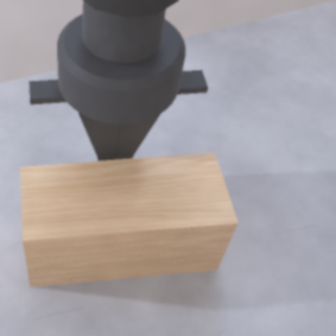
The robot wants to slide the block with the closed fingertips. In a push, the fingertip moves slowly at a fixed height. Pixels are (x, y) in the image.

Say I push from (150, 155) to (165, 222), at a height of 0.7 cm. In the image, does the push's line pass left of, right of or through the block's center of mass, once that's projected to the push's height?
Right of it

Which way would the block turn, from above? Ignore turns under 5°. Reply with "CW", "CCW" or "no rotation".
CW
